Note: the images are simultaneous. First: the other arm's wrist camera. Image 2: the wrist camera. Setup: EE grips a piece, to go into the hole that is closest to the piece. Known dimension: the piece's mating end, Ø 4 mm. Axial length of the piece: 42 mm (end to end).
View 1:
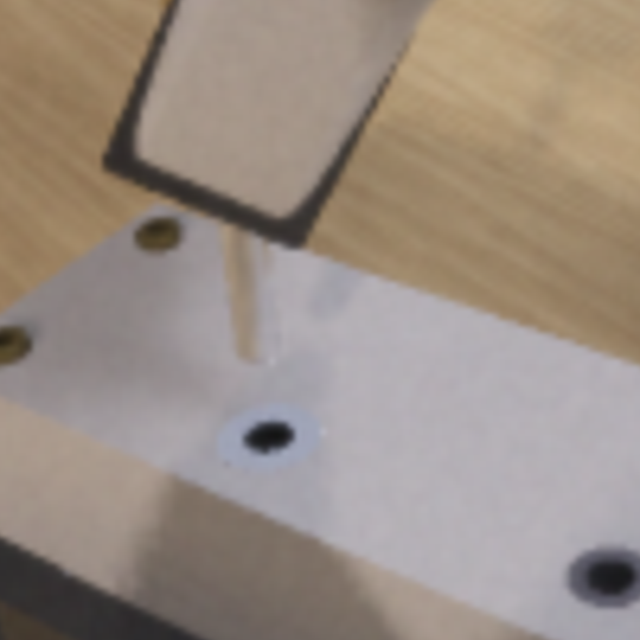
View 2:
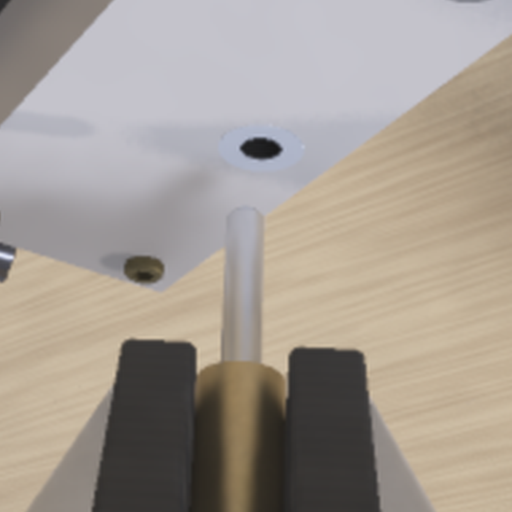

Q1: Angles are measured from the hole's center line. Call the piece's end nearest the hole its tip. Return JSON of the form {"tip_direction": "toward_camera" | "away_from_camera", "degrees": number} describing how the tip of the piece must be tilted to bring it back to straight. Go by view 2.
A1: {"tip_direction": "toward_camera", "degrees": 2}
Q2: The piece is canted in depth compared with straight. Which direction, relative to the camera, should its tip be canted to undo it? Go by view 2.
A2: Toward the camera
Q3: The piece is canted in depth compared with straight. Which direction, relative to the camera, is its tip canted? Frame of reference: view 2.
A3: Away from the camera
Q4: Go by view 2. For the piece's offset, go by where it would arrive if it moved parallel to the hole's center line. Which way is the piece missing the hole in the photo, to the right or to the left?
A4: It's missing it to the left.
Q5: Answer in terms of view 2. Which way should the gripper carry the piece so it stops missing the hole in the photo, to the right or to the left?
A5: It should carry it to the right.
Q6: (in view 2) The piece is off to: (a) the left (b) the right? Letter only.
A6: a
